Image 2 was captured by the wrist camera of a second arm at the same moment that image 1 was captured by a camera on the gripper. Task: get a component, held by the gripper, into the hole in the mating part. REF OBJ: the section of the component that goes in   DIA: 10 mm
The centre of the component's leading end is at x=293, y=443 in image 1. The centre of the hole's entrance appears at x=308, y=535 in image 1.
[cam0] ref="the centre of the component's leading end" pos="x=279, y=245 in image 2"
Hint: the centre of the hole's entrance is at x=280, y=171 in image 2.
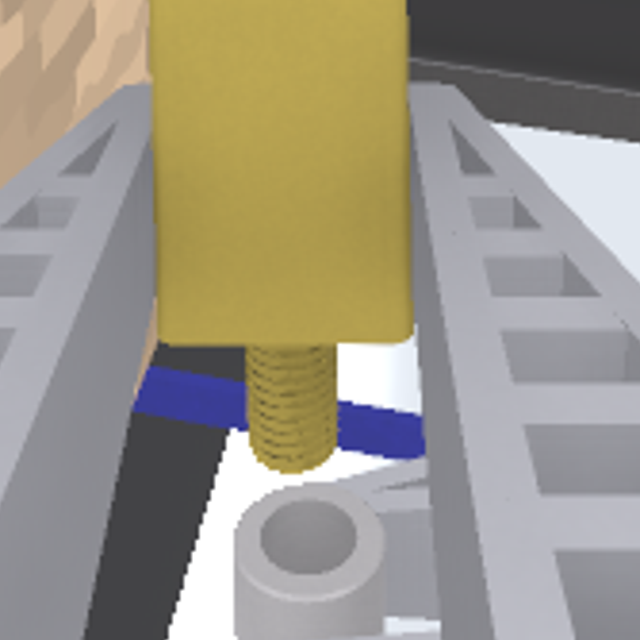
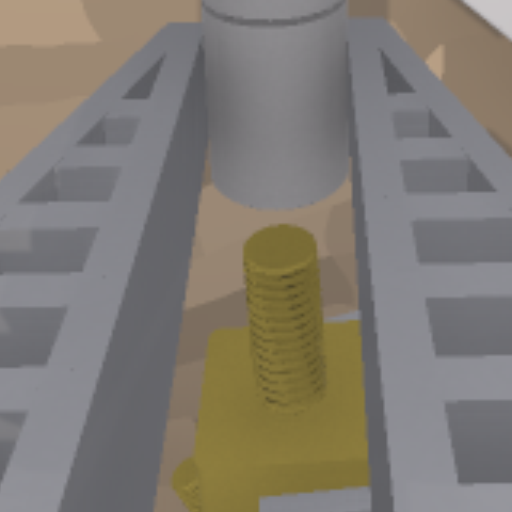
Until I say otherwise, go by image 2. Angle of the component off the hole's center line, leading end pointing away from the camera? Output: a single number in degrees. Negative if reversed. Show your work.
Leading end at x=279, y=245
30 mm back along its center line: x=295, y=432
If it were straight, that would be at x=286, y=434
The difference has a component of 0.6 px away from the camera
At about 5.82 px/mm, that's 0.6 / 5.82 = 0.1 mm
Its back end leans asin(0.1 / 30) = 0° that way
So: 0

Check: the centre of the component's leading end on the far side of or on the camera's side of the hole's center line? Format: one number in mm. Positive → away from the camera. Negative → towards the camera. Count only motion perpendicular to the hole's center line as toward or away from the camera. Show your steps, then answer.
Image 2: leading end at x=279, y=245, hole at x=280, y=171
Image 1: leading end at x=293, y=443, hole at x=308, y=535
Let g be the gap along the axis, d the offset away from image 2's camera, and s the offset to the right in image 2
s ≈ -0.4 mm
In image 2 it looks 9.2 mm out along the axis: 0.85 g - 0.53 d = 9.2
In image 1 it looks -1.6 mm across the axis (right is positive): -1.0 d - 0.08 s = -1.6
Solving: g = 11.8 mm, d = 1.6 mm
So: 1.6
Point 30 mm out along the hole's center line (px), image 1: x=306, y=300
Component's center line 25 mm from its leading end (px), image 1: x=288, y=245
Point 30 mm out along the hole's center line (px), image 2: x=287, y=370
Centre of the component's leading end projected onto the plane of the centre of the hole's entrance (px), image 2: x=276, y=164
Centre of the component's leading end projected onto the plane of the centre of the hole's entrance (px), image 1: x=294, y=532

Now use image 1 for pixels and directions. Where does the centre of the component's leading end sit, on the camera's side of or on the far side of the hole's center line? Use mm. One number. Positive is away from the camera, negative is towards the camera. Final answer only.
0.5
